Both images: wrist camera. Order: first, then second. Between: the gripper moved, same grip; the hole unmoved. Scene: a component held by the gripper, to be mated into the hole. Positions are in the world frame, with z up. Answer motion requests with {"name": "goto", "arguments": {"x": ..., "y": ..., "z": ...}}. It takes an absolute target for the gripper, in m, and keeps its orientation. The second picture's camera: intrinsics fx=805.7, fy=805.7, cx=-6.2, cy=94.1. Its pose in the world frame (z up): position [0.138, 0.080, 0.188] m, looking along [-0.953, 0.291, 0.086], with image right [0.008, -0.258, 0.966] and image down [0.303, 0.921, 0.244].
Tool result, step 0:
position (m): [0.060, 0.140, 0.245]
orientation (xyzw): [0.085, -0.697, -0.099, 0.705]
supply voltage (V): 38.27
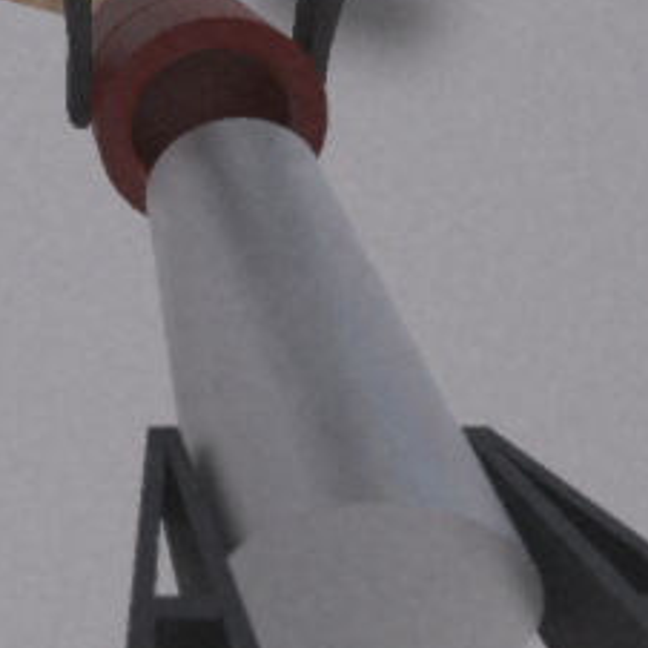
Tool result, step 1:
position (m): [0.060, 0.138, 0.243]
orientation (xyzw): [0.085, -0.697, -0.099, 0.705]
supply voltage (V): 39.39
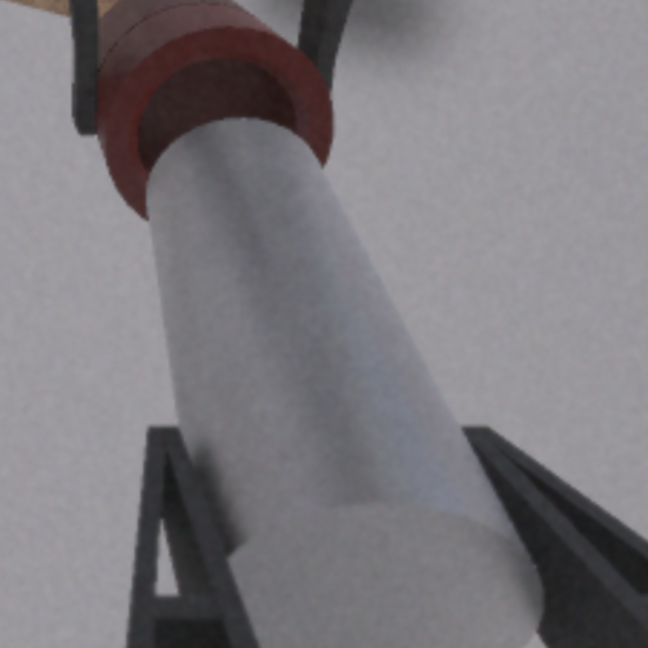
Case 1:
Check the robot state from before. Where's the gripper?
[0.060, 0.138, 0.243]
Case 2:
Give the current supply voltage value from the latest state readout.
39.39 V
